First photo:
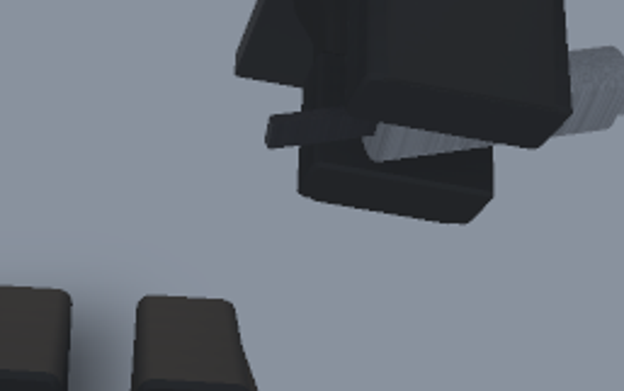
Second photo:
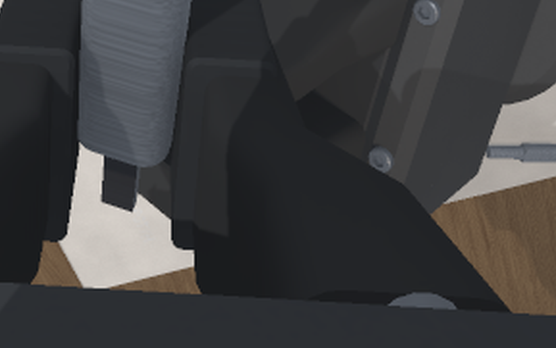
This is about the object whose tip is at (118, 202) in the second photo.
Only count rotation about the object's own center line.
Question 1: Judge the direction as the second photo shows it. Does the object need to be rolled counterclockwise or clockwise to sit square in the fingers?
Counterclockwise

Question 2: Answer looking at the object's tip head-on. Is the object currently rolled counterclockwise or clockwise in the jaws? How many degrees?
16.1° counterclockwise
